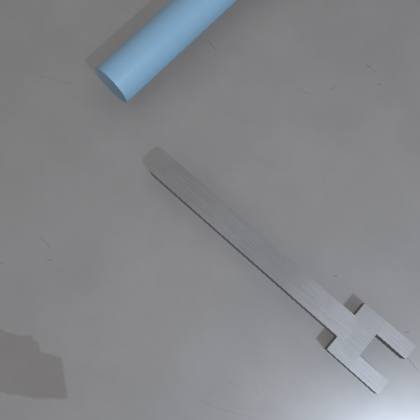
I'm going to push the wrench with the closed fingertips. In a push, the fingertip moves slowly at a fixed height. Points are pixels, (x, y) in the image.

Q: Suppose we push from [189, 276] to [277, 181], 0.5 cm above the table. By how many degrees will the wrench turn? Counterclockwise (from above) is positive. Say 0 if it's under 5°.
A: -33
